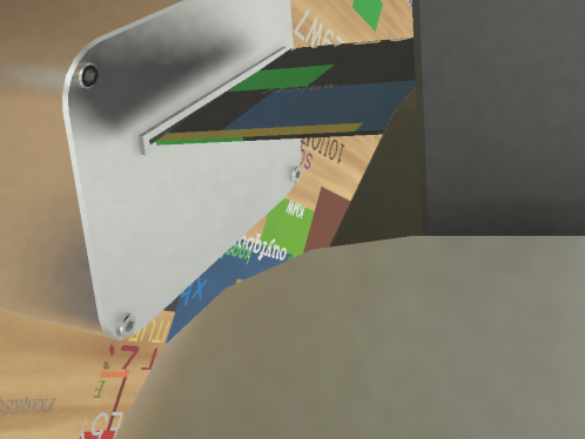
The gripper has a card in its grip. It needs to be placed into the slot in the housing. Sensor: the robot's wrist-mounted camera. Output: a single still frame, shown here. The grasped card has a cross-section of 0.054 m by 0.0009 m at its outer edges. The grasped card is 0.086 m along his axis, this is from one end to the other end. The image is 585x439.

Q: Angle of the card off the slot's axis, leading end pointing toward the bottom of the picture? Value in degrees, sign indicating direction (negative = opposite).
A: 10
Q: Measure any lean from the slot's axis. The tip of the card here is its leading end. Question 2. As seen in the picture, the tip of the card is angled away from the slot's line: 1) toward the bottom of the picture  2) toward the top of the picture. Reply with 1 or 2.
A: 1
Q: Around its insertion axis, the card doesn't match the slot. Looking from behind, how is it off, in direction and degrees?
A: Counter-clockwise by 2°
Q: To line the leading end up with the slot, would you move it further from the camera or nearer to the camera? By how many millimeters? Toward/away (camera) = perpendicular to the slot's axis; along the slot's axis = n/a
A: further, 4.4 mm
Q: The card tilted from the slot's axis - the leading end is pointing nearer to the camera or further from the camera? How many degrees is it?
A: further, 6°
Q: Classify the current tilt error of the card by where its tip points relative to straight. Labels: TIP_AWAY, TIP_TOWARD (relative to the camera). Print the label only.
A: TIP_AWAY
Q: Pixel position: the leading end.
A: (231, 90)
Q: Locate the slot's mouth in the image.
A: (225, 94)
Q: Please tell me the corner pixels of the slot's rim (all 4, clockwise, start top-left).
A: (152, 137), (282, 55), (282, 60), (153, 143)
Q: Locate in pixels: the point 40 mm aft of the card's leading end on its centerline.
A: (384, 79)
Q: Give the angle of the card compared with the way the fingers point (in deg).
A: 74°
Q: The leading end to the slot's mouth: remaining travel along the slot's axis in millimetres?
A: 4.3 mm
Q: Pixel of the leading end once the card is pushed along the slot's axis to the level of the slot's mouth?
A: (215, 88)
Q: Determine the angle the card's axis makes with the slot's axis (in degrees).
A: 12°
